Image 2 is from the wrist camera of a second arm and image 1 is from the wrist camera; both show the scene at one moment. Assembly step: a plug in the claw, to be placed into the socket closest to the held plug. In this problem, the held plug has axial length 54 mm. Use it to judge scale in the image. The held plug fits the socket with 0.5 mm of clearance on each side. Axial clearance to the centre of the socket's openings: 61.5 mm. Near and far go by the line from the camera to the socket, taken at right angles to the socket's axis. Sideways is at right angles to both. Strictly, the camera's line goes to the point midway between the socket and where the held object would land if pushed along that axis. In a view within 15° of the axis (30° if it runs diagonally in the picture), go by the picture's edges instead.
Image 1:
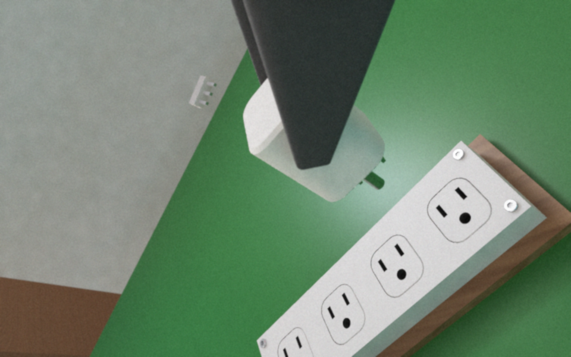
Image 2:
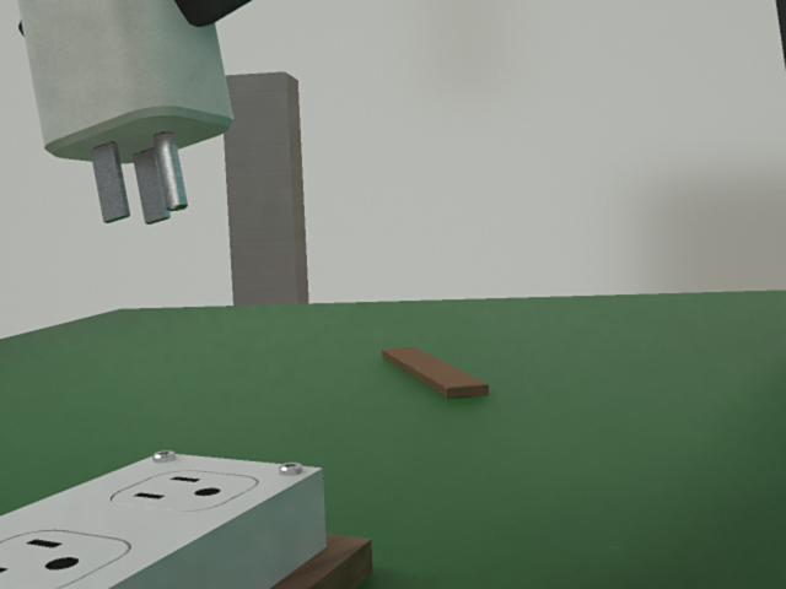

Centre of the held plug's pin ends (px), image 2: (156, 215)
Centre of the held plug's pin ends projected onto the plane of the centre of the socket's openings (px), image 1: (451, 215)
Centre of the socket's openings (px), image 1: (457, 209)
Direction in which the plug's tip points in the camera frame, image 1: [0.75, 0.46, 0.48]
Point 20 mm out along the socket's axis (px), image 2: (180, 402)
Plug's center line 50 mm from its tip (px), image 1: (280, 108)

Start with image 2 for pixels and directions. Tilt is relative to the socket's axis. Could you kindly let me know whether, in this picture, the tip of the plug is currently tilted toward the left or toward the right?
The tip is tilted toward the right.
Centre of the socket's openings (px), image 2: (186, 489)
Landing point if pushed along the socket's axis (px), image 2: (174, 495)
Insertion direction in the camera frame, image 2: [0.04, 1.00, 0.09]

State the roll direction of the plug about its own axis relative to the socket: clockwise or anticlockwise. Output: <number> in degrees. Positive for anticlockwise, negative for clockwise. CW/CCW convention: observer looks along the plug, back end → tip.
-1

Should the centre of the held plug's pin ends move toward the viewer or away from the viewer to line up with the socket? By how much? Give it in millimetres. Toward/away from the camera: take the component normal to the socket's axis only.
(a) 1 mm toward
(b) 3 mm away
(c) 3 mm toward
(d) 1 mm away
b

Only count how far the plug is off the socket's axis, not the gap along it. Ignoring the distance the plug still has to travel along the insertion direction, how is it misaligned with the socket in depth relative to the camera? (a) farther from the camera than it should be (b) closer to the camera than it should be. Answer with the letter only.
b
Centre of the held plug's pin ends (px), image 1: (375, 176)

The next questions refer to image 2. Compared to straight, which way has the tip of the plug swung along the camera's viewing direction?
Toward the camera

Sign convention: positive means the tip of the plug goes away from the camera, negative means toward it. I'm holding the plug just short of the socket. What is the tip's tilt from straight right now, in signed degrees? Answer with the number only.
-9
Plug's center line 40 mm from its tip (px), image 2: (122, 35)
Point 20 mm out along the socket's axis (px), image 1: (436, 198)

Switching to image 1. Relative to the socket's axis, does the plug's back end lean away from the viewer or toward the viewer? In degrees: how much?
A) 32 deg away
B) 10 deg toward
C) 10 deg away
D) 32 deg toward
C

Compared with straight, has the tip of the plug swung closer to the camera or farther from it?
closer

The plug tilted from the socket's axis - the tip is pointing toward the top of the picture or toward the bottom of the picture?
Down

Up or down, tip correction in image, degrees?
Up 6°
